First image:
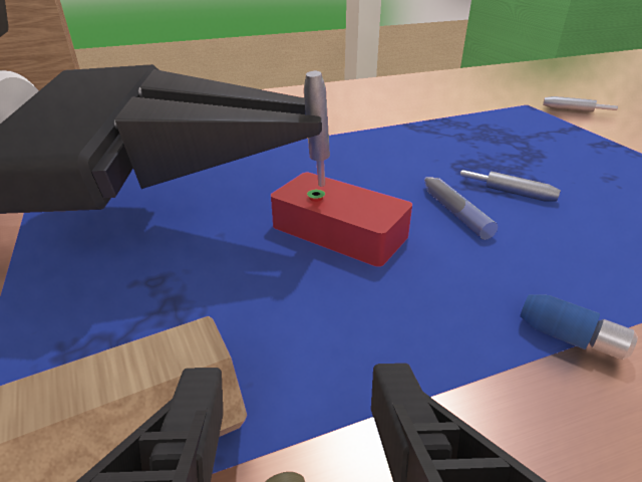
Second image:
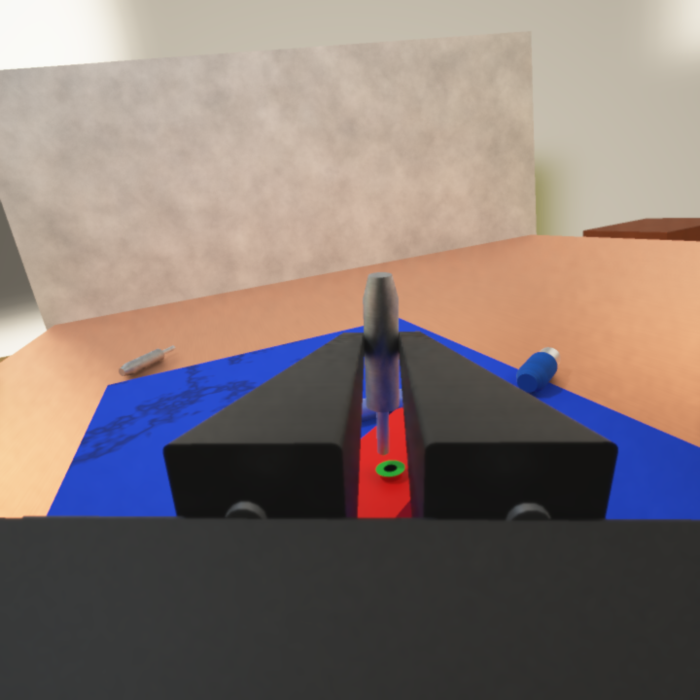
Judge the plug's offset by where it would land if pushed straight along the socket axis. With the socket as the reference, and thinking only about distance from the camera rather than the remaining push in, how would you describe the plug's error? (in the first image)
Further from the camera than the target
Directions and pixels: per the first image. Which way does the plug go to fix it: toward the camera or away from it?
Toward the camera, 2 mm.
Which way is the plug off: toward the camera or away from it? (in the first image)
Away from the camera, 2 mm.
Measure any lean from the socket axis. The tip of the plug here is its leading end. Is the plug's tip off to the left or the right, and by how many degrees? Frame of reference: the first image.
The right, 4°
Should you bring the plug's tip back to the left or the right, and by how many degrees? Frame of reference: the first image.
The left, 4°
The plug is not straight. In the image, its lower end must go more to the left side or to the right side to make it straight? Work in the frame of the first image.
left
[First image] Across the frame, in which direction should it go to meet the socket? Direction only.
left
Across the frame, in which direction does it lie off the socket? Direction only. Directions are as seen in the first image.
right
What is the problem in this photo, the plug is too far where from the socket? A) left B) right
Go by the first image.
B
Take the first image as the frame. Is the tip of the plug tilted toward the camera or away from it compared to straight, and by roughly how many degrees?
Away from the camera, 6°
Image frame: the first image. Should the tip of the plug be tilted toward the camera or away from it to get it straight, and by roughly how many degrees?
Toward the camera, 6°
